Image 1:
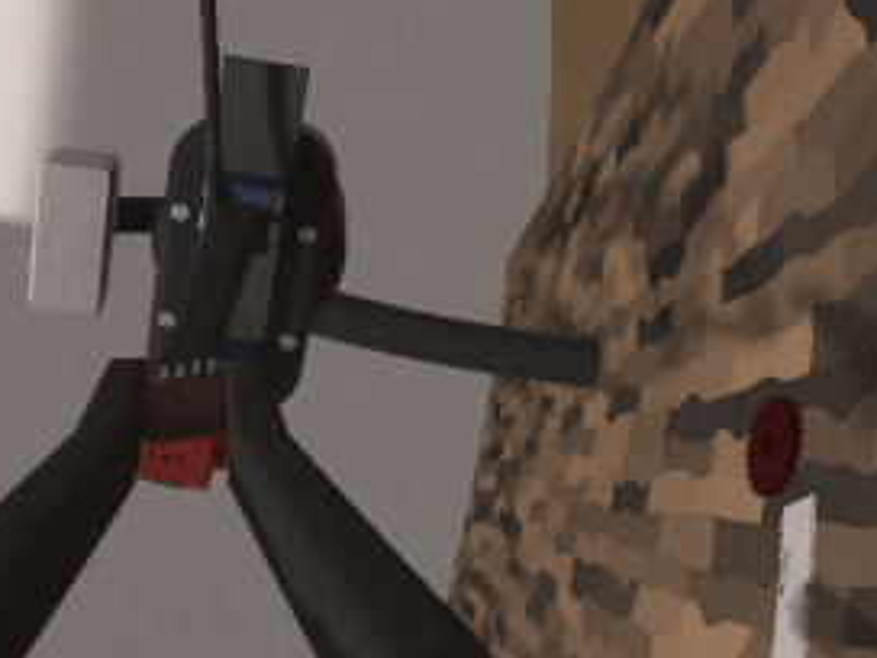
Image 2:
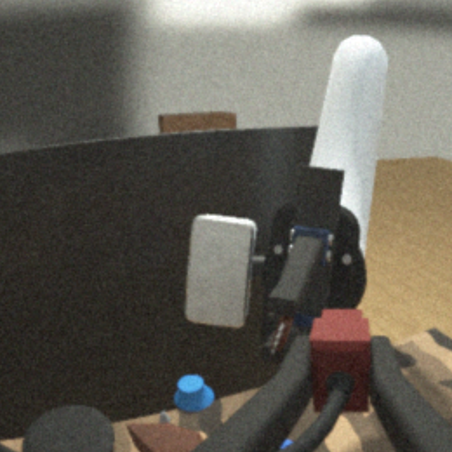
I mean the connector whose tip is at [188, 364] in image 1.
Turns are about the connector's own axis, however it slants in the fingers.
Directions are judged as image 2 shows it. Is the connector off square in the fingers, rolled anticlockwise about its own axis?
No
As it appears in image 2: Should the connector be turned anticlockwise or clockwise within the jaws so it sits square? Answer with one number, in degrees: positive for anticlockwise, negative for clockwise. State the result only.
12
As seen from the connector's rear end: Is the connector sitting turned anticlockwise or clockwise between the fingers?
Anticlockwise
